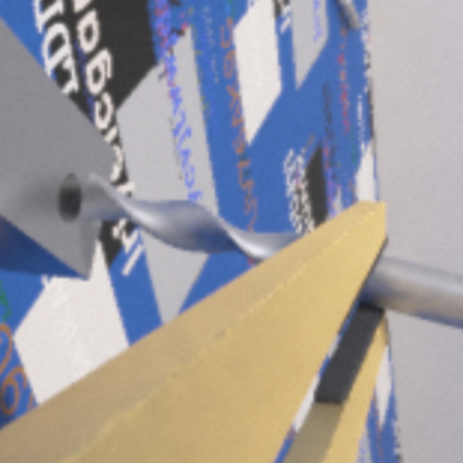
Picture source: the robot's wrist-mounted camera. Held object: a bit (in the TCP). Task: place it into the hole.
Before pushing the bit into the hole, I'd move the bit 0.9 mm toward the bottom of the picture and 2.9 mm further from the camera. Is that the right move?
Not yet. That move goes the wrong way. Swing the bit's back end 11 degrees toward the top of the picture, pivoting on its leading end. Move the bit 0.9 mm toward the bottom of the picture and 2.9 mm nearer to the camera. Then push it straight in.
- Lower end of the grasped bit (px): (88, 195)
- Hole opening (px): (70, 199)
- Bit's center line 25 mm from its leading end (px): (219, 235)
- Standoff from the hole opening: 2.1 mm
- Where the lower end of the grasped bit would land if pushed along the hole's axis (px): (78, 194)
